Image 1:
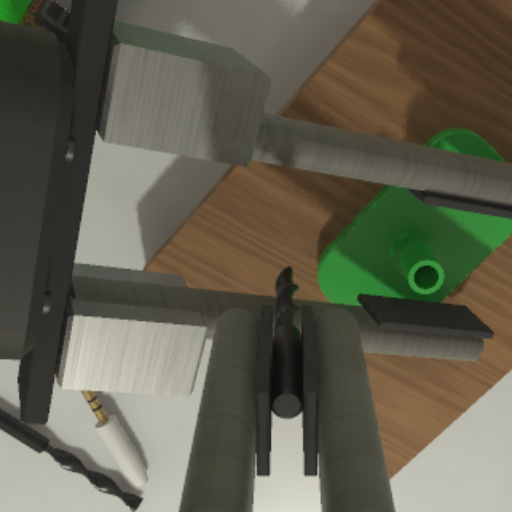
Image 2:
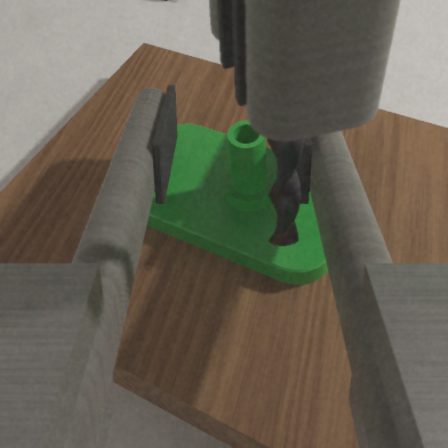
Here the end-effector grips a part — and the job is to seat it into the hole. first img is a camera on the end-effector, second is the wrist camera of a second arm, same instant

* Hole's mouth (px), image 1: (426, 277)
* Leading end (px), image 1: (287, 276)
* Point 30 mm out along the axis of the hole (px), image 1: (446, 318)
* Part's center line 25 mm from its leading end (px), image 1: (287, 312)
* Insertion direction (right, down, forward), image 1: [0.00, -0.38, 0.92]
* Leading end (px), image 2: (283, 240)
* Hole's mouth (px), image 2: (246, 133)
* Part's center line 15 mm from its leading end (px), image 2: (284, 192)
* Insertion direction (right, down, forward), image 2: [0.06, 0.71, 0.70]
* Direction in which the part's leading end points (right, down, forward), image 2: [0.05, 0.71, 0.70]
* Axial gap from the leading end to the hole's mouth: 8 mm
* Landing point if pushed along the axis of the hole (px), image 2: (283, 261)
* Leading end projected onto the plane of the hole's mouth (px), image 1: (287, 267)
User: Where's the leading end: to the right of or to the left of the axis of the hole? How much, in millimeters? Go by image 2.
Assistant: 7 mm right
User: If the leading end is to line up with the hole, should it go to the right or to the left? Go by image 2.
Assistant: Left
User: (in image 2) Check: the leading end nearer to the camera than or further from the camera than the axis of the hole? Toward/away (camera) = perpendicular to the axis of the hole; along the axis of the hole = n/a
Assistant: Nearer
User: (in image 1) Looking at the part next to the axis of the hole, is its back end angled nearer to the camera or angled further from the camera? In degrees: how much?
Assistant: 0°
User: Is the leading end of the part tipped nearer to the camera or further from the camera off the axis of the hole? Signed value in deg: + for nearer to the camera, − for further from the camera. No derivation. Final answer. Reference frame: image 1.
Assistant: 0
